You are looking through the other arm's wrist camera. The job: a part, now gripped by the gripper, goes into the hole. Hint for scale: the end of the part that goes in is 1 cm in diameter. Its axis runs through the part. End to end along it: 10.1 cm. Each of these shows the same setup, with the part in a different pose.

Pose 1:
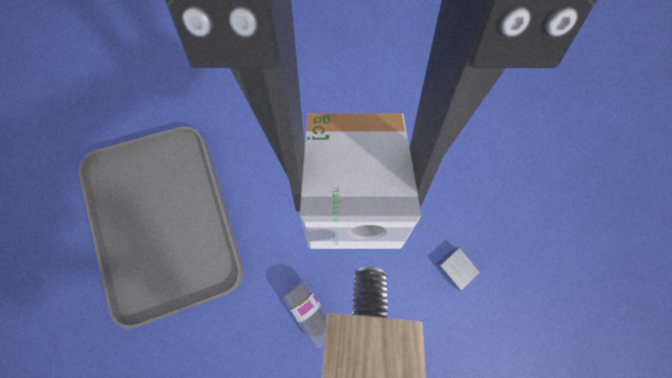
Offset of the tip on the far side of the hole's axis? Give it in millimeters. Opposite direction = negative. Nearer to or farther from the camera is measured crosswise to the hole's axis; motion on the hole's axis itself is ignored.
-4.8
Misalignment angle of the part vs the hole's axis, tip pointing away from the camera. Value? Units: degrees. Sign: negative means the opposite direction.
5.0
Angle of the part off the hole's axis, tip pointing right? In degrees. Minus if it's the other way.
4.4
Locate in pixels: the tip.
(370, 272)
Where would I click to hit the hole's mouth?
(367, 232)
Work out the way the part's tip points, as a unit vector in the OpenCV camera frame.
[0.09, -0.81, 0.58]

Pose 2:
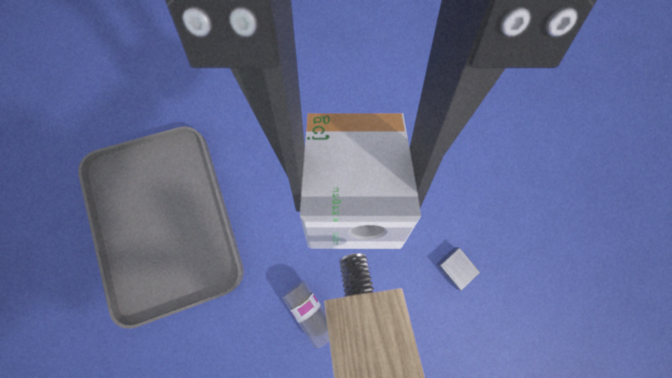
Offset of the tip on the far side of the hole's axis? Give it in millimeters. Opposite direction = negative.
4.9
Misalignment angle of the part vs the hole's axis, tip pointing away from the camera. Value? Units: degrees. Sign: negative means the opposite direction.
2.0
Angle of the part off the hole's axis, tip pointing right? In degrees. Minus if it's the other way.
-8.7
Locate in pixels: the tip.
(352, 258)
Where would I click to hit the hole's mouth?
(367, 232)
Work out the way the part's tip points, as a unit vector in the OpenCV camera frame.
[-0.15, -0.82, 0.55]

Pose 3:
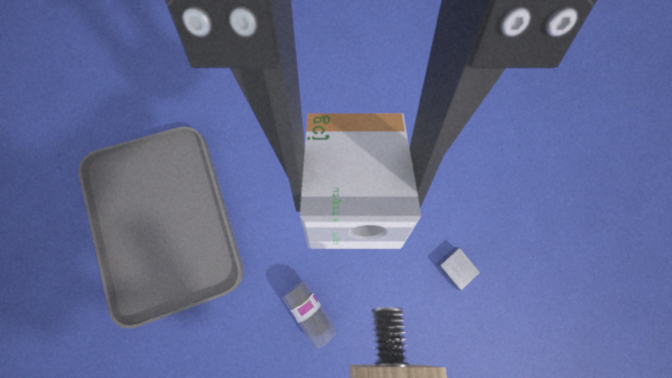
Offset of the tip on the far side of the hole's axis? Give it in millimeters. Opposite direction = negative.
3.0
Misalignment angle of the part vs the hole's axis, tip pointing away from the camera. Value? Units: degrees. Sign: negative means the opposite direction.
0.0
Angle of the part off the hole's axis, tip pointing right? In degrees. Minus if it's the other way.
0.0
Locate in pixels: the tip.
(386, 309)
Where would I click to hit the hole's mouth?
(367, 232)
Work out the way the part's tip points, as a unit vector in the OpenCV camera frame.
[0.00, -0.86, 0.52]

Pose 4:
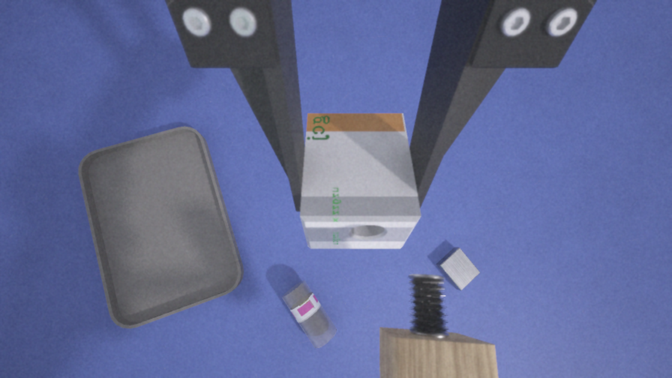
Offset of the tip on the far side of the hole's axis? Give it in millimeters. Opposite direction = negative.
-7.3
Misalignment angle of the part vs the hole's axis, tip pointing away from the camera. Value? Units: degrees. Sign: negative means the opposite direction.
-8.7
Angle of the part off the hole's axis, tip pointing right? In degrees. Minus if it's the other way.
5.7
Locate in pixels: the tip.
(426, 275)
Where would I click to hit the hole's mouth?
(367, 232)
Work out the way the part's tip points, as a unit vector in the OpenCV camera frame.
[0.07, -0.93, 0.36]

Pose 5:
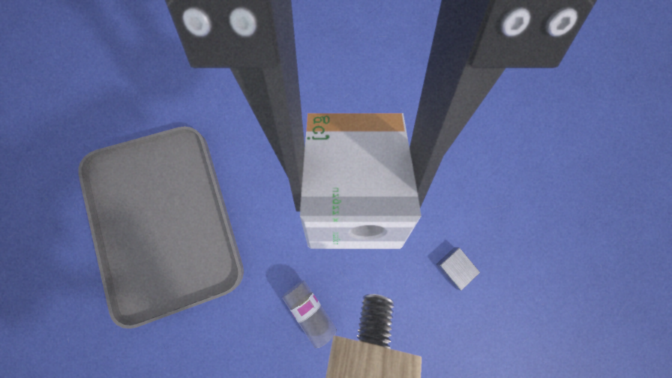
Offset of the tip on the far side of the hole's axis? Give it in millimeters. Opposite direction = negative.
4.6
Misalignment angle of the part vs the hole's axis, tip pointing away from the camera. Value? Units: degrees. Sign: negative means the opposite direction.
6.9
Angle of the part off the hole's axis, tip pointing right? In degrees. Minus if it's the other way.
11.5
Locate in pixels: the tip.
(378, 299)
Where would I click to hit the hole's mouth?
(367, 232)
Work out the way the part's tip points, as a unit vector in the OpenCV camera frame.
[0.21, -0.79, 0.58]

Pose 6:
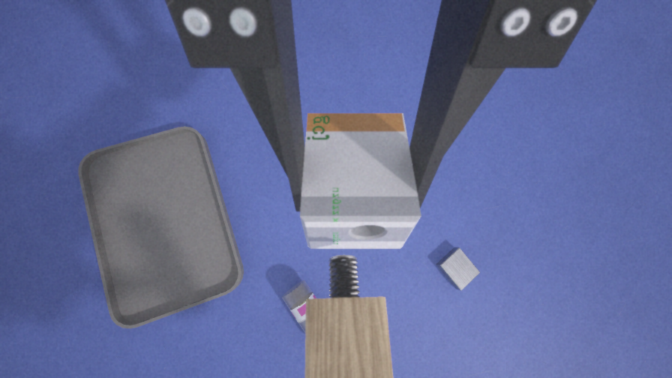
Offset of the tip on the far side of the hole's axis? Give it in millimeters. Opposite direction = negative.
4.6
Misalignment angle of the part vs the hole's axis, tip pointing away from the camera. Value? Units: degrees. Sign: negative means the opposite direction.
0.2
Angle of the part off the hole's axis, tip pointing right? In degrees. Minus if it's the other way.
-1.6
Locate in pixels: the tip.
(343, 259)
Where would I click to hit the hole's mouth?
(367, 232)
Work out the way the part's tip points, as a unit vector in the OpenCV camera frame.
[-0.03, -0.85, 0.52]

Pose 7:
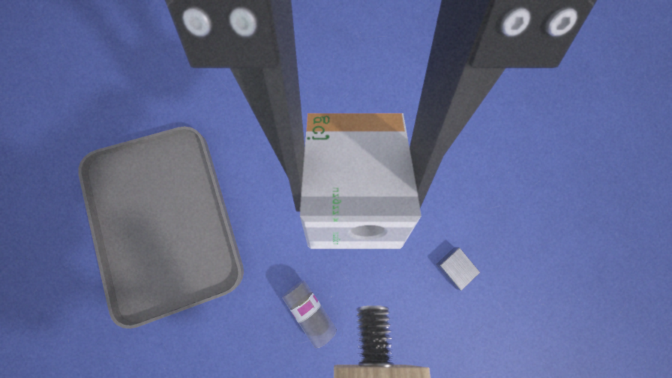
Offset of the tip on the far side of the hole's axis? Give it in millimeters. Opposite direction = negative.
0.0
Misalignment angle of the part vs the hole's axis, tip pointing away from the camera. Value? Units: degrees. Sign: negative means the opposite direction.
0.0
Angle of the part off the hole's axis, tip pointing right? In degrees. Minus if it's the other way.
0.0
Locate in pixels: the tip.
(372, 307)
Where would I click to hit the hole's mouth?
(367, 232)
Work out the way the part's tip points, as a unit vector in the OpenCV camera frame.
[0.00, -0.86, 0.52]

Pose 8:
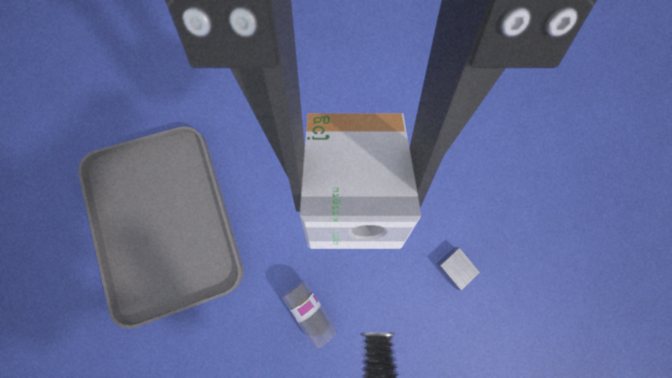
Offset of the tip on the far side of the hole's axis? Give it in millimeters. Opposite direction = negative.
-1.9
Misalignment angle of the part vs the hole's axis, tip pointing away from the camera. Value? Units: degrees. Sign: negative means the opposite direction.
-2.2
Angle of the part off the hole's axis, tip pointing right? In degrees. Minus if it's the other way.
0.3
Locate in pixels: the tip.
(377, 332)
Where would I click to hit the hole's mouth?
(367, 232)
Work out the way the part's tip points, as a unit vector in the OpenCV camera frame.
[0.00, -0.88, 0.48]
